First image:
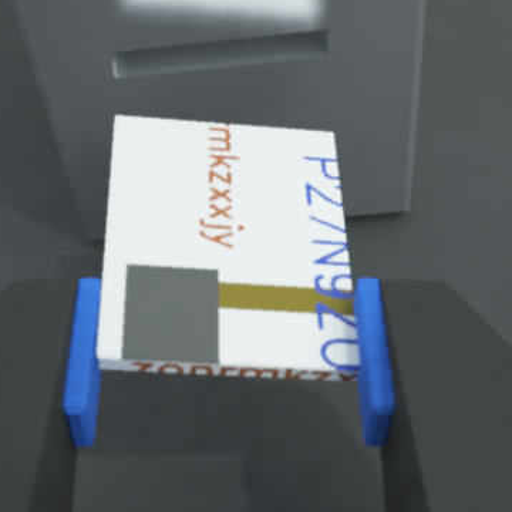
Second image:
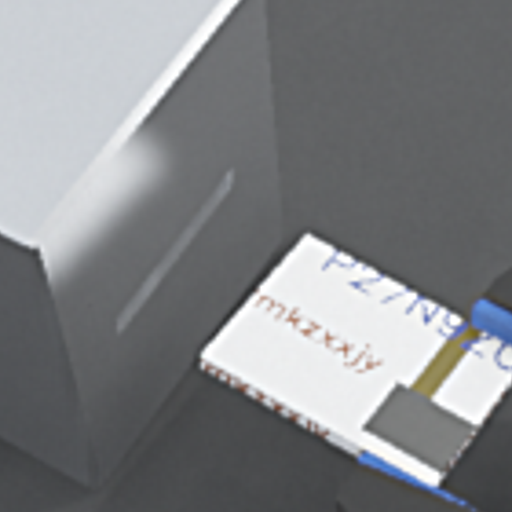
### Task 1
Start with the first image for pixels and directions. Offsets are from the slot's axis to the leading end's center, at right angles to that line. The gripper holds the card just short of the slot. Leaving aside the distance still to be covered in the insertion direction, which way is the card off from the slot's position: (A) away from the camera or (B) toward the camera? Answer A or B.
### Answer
A

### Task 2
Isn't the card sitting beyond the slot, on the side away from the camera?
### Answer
Yes

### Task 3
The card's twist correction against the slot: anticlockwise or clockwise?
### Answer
The twist correction is anticlockwise.

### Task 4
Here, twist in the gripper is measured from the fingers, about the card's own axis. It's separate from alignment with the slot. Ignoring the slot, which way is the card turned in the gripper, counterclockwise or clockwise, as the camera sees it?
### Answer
It's turned clockwise in the gripper.

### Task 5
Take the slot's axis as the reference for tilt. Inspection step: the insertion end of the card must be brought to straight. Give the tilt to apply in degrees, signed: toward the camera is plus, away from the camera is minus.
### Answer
-2.5°
